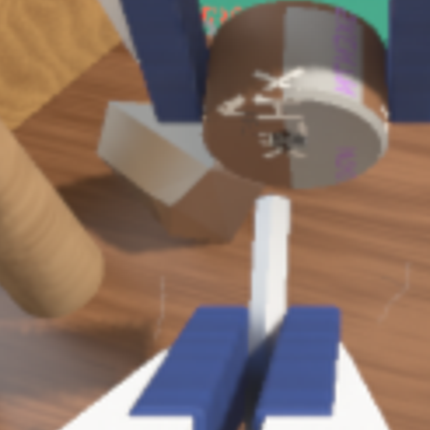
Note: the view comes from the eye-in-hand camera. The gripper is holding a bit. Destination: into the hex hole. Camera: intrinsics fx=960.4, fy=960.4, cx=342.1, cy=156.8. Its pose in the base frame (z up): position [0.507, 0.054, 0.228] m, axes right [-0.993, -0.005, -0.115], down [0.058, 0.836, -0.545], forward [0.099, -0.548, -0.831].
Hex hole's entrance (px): (286, 142)
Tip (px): (273, 201)
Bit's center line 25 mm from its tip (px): (265, 362)
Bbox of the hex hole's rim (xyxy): [268, 132, 304, 152]
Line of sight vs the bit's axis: 62°
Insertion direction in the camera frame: [0.01, -0.86, 0.51]
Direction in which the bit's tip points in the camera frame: [0.01, -0.86, 0.51]
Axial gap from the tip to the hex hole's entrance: 8.9 mm
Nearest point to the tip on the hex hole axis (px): (284, 194)
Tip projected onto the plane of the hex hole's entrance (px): (276, 150)

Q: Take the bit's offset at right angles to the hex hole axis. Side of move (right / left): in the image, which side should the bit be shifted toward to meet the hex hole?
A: Right

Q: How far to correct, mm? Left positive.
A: -1.6 mm

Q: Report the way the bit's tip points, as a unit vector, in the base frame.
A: [-0.01, -1.00, 0.05]

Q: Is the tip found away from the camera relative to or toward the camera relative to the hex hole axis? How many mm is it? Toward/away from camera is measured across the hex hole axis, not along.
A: Away, 2.6 mm

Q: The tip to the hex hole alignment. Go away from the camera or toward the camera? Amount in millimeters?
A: Toward, 2.6 mm

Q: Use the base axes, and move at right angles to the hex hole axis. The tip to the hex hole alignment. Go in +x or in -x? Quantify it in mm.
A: -x, 2.1 mm

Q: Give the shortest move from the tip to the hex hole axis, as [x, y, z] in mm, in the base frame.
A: [-2.1, 0.1, 2.2]

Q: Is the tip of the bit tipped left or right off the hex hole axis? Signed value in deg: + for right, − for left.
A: 0

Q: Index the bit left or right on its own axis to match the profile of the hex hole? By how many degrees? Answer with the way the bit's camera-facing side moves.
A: Hard to tell from this view: somewhere between 28° left and 15° right. A closer look or another angle would help.
